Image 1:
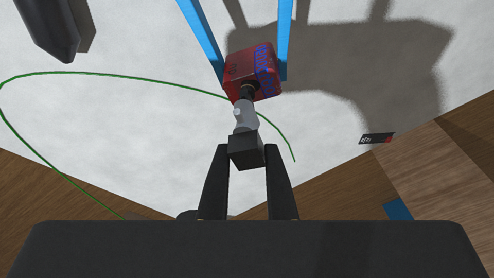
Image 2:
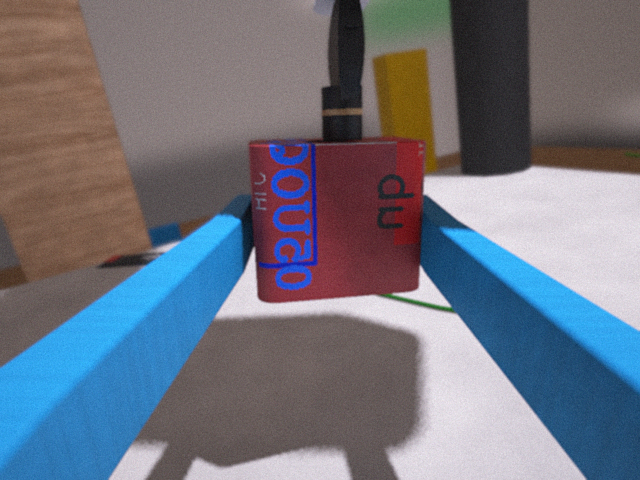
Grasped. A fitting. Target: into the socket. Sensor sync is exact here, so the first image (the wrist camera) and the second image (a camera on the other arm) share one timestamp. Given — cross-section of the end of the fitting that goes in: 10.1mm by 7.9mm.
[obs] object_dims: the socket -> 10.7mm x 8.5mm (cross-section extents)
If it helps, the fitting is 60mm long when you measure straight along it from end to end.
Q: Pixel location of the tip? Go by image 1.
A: (247, 85)
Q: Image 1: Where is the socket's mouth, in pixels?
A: (252, 85)
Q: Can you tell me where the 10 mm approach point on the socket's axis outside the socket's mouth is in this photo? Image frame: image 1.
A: (252, 95)
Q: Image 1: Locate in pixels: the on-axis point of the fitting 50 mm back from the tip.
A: (247, 144)
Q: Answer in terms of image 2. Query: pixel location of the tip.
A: (345, 139)
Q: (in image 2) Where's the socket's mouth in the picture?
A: (330, 141)
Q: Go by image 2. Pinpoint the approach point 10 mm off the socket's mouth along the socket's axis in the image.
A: (329, 93)
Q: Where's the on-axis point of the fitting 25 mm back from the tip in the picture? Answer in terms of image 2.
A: (344, 13)
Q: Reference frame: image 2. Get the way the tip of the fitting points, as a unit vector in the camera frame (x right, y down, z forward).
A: [0.02, 0.97, 0.22]
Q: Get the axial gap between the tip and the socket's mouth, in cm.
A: 0.03 cm
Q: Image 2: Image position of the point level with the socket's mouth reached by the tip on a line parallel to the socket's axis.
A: (345, 141)
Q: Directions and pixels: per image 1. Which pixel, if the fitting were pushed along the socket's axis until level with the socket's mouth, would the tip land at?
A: (247, 84)
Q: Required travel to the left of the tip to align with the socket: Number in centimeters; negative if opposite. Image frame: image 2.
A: +0.34
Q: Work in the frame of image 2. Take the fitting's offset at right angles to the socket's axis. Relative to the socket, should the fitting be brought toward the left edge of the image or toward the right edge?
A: It should be brought toward the left edge.
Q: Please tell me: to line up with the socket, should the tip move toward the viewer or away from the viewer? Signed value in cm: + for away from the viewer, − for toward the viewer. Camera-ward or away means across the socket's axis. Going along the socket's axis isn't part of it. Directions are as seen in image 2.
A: +0.14
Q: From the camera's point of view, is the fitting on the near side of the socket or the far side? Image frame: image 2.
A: The near side.
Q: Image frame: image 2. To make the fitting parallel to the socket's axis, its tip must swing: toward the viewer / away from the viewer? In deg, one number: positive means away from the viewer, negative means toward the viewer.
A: +2
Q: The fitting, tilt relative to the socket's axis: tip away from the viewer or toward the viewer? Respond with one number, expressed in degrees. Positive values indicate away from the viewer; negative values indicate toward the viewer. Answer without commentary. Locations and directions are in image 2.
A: -2
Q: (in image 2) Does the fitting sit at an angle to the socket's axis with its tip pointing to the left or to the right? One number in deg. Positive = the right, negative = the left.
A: 0
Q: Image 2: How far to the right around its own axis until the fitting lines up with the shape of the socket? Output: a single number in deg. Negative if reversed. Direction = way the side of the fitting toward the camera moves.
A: +3
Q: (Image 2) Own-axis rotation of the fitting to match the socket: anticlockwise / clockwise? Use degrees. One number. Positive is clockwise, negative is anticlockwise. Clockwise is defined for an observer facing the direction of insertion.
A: -3
